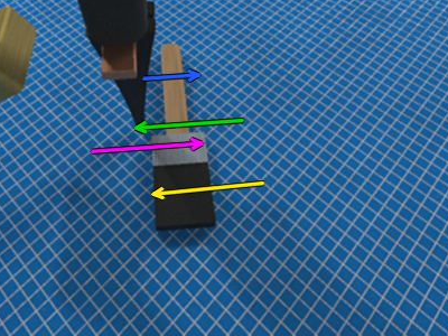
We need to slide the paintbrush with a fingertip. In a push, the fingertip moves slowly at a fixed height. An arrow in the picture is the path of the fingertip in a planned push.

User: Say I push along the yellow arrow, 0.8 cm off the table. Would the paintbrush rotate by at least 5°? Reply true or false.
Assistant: true

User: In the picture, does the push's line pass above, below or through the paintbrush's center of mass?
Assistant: Below it

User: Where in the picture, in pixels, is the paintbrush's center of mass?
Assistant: (178, 139)

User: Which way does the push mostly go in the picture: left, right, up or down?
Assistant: left
